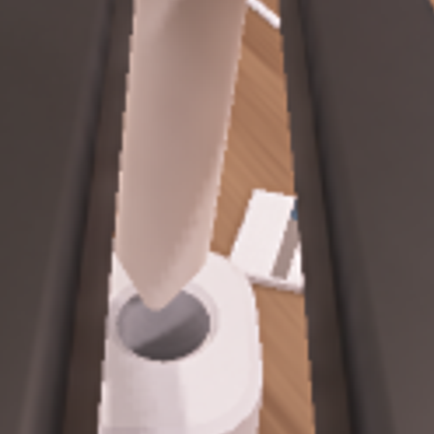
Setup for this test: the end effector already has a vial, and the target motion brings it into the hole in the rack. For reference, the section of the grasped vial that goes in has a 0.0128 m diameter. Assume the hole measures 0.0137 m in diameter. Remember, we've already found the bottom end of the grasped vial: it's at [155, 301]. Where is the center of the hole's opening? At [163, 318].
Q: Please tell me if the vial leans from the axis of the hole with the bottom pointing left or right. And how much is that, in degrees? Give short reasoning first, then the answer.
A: Bottom at [155, 301]
50 mm back along its center line: [188, 17]
If it were straight, that would be at [140, 44]
The difference has a component of 50.4 px right
At about 8.95 px/mm, that's 50.4 / 8.95 = 5.6 mm
Its rear end leans asin(5.6 / 50) = 6° that way, so its bottom points left
So: Left, 6 degrees

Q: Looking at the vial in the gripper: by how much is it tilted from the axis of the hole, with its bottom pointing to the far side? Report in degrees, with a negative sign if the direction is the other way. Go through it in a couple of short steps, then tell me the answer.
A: Bottom at [155, 301]
50 mm back along its center line: [188, 17]
If it were straight, that would be at [140, 44]
The difference has a component of 28.6 px to the far side
At about 5.66 px/mm, that's 28.6 / 5.66 = 5.1 mm
Its rear end leans asin(5.1 / 50) = 6° that way, so its bottom points to the near side
So: -6
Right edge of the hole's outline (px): [210, 315]
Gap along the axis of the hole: 4.6 mm
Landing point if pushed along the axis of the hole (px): [156, 318]
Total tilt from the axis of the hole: 9 degrees
